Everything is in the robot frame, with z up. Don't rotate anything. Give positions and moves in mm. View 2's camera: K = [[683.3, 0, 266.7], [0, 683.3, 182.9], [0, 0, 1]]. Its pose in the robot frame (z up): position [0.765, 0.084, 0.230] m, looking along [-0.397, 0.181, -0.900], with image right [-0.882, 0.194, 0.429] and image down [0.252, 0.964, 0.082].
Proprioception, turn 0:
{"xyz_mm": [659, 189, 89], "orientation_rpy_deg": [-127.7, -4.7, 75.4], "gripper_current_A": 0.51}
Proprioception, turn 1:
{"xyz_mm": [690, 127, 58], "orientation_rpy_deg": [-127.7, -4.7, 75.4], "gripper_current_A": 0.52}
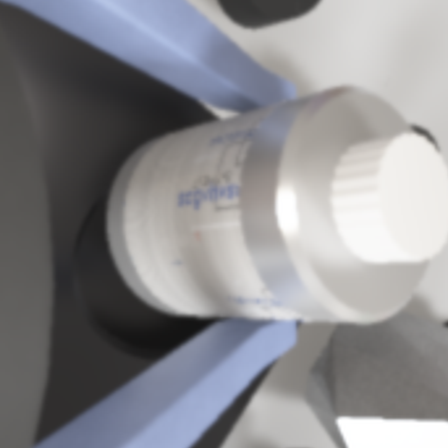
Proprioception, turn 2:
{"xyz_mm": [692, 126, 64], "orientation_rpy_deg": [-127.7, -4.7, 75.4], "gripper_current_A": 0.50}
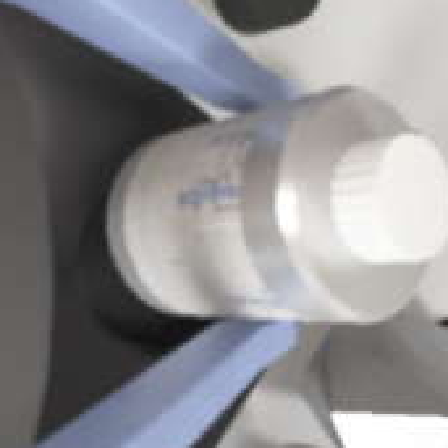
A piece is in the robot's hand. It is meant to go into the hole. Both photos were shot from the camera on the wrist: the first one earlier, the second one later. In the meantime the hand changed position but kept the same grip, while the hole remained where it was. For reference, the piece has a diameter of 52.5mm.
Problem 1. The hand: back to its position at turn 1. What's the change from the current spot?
[-2, 1, -6]
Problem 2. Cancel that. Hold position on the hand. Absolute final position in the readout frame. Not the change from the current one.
[692, 126, 64]
